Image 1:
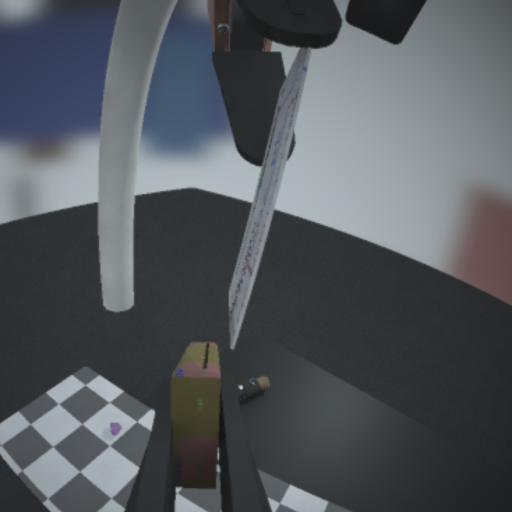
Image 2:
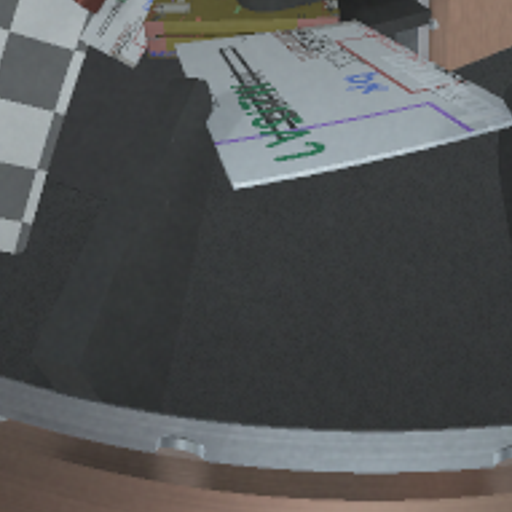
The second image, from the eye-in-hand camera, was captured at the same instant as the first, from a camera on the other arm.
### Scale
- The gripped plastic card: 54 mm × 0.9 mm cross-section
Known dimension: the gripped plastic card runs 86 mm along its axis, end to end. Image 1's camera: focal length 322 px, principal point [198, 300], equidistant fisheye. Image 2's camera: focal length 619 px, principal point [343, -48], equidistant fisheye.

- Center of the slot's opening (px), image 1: [206, 353]
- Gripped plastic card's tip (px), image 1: [230, 314]
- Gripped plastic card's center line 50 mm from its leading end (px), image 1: [271, 161]
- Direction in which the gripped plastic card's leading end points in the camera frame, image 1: [-0.23, 0.93, 0.29]
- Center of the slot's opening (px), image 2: [239, 34]
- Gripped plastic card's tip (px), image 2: [268, 33]
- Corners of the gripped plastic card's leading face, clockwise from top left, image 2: [179, 43], [351, 20], [351, 23], [179, 46]
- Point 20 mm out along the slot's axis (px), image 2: [234, 67]
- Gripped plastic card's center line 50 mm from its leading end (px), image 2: [325, 87]
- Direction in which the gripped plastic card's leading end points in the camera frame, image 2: [-0.35, -0.10, 0.93]
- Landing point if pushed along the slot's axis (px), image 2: [269, 11]
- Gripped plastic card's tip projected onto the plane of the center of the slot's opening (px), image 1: [229, 358]
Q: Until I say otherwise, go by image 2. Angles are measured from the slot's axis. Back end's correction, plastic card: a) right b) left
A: b
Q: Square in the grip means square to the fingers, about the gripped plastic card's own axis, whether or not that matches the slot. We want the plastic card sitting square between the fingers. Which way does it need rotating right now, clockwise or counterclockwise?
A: It needs rotating clockwise, by 4°.
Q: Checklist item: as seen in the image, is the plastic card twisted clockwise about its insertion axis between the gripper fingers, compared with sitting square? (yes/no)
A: No
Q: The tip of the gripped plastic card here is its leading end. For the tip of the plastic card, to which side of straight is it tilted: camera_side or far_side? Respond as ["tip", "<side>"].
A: ["tip", "far_side"]
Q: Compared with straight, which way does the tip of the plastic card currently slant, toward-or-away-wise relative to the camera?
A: Away from the camera
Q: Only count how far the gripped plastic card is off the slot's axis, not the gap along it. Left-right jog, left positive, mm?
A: 8.5 mm
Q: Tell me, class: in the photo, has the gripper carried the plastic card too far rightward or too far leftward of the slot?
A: It has carried it too far rightward.
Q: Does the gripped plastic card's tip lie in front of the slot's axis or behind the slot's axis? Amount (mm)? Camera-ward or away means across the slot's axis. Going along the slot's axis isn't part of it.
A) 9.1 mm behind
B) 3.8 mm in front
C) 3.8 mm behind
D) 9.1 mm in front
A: D
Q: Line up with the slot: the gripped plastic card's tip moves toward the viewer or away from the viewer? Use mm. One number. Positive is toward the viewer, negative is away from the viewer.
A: -9.1
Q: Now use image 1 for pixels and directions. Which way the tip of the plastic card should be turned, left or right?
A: It should be turned to the right.
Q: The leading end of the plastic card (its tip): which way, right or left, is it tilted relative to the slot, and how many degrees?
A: Left, 13°
